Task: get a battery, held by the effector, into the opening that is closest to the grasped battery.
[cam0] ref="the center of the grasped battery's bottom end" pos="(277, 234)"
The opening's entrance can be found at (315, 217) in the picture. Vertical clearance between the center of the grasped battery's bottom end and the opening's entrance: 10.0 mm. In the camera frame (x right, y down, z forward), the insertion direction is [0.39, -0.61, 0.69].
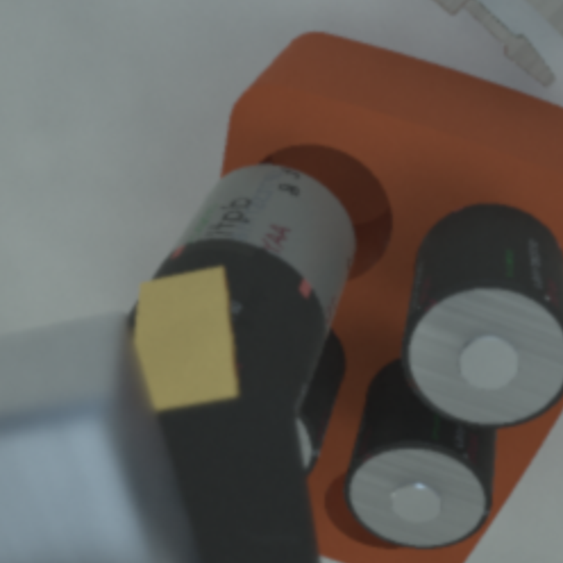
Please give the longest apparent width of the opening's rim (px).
156 px
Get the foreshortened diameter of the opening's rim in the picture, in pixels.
135 px
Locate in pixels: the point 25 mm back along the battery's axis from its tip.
(240, 309)
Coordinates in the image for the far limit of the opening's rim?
(286, 275)
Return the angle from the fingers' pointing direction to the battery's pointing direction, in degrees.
24°
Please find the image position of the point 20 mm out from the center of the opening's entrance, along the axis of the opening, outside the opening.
(295, 261)
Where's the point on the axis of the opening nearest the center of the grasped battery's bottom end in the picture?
(306, 238)
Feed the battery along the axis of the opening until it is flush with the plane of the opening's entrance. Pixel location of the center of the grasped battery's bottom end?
(287, 213)
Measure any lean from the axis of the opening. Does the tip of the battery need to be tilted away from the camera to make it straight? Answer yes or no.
yes
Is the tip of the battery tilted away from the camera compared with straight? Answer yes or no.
no
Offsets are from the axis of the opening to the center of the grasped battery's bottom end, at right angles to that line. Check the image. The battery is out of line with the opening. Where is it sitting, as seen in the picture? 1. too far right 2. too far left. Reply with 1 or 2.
2
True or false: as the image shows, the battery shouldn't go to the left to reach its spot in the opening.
True
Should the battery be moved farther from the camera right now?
No
